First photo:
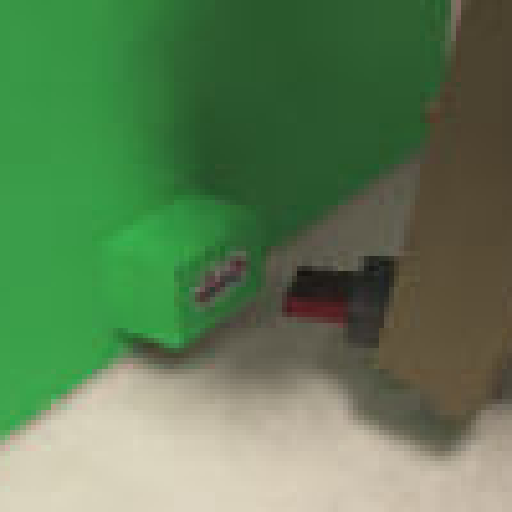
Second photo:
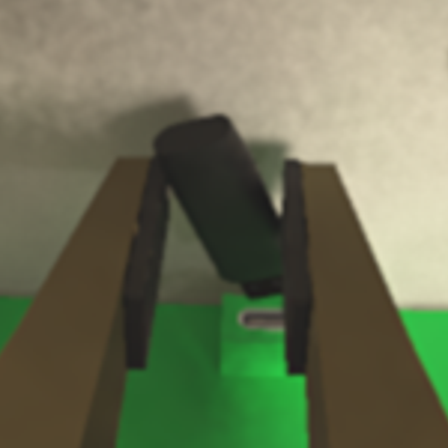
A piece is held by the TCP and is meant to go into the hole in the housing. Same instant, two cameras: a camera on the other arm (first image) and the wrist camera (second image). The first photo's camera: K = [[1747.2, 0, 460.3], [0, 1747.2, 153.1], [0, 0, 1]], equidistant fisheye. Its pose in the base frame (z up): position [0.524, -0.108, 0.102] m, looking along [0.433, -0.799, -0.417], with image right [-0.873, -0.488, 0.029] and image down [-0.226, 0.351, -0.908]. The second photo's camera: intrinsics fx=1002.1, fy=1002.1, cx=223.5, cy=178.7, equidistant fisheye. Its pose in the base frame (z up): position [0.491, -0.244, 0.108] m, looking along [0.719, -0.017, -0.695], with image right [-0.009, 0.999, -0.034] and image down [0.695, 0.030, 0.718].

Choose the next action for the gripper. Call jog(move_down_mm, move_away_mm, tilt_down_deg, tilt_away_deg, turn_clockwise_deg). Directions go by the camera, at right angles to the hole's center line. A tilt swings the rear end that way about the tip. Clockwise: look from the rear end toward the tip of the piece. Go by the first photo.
jog(1.2, 0.8, 10, -18, 0)
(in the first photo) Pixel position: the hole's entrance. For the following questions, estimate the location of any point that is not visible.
(220, 279)
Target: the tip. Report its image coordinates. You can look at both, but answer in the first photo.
(291, 290)
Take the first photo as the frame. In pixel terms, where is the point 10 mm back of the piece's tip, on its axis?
(386, 302)
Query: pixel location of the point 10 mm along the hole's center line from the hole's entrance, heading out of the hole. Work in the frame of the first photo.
(298, 304)
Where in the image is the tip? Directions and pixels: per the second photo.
(271, 291)
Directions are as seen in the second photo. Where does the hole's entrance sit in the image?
(269, 319)
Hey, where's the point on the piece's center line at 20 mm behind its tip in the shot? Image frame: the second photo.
(228, 206)
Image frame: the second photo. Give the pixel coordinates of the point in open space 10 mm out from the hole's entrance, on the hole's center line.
(271, 281)
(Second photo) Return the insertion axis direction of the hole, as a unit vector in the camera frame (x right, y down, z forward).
[-0.01, 0.69, 0.72]
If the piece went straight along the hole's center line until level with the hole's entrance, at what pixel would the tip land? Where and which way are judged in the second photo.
(269, 326)
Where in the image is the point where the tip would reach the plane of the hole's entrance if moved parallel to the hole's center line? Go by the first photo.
(220, 267)
